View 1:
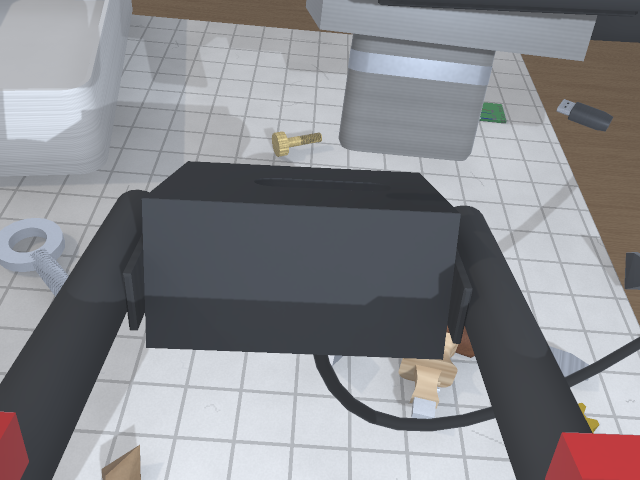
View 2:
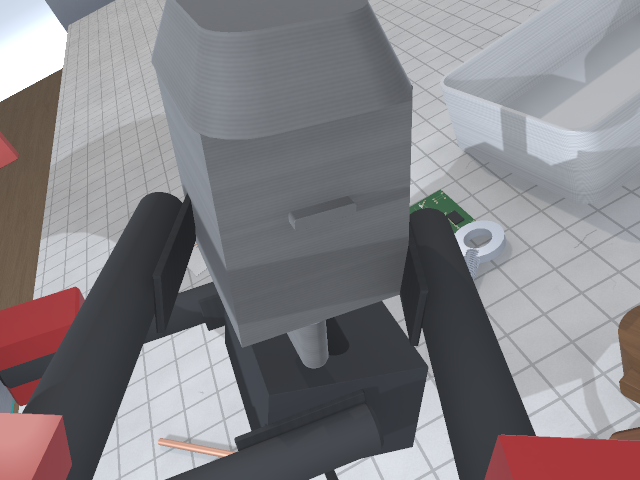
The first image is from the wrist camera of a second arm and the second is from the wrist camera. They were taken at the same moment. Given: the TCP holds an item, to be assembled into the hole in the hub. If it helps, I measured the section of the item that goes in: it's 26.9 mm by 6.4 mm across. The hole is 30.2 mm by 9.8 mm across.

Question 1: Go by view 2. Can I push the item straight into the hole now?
Not yet. Tilt the item's rear end 7° right and 7° to the far side, pivoting on its tip. Twist it 4° clockwise, as seen from its rear end. Shift the item 5.1 mm right and 18.3 mm to the far side. Then slide it straight in.

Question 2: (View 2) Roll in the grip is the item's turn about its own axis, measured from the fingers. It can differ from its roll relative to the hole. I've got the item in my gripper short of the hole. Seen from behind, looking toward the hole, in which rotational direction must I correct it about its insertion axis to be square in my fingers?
Clockwise
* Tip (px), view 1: (404, 151)
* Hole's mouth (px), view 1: (322, 184)
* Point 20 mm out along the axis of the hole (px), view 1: (328, 90)
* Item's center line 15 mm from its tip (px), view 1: (418, 74)
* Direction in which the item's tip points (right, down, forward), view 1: [-0.12, 0.90, 0.43]
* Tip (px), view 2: (300, 333)
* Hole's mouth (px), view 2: (320, 321)
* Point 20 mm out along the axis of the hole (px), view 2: (324, 262)
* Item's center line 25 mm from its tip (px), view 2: (291, 255)
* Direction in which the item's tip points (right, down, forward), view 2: [0.06, 0.81, 0.58]
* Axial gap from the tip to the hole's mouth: 9.6 mm
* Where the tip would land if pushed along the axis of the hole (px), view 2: (298, 362)
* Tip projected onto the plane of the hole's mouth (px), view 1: (399, 198)

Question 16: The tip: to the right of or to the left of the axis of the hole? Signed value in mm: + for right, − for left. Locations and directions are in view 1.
16.4

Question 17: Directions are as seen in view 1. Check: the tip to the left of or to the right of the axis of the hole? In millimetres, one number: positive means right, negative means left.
16.4

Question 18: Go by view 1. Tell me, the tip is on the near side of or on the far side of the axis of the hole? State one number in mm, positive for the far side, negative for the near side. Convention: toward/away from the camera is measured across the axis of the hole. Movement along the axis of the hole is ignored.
-9.6

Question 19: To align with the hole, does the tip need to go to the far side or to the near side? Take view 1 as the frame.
Far side
